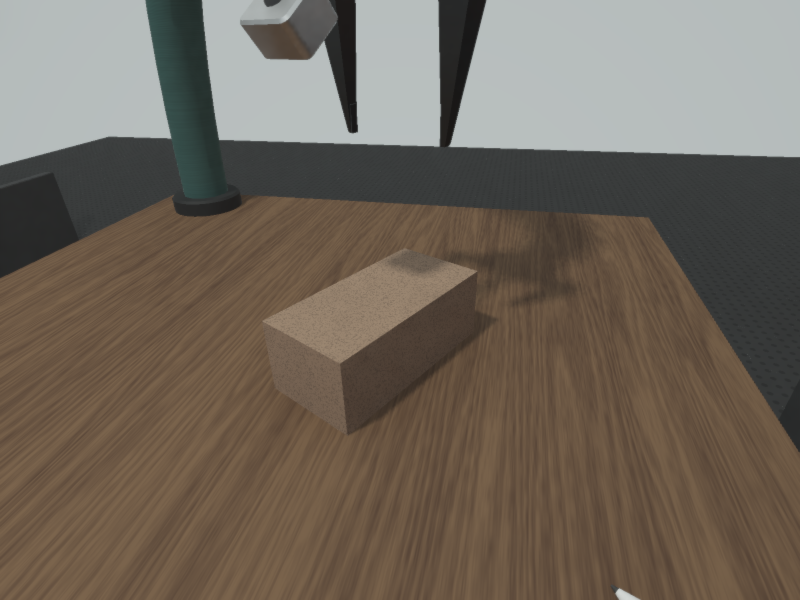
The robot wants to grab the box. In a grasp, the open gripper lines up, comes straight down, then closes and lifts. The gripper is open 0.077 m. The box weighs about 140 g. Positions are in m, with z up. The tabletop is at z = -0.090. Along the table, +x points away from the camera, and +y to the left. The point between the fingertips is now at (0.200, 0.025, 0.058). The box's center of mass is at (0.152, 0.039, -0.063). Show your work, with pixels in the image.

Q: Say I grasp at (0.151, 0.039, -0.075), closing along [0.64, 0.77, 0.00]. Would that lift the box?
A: Open fingertips: (343, 324) and (422, 362)
Their height above the table: 0.015 m
Way in: clear.
The fingers overlap it by 0.040 m from their tips.
Width at the pads: 0.070 m
Once gripped, the pads press on it head-on.
Weight: about 140 g
Center of mass: (380, 327), 0.002 m horizontally from the middle of where it's gripped
The pads can hold that.
Answer: Yes
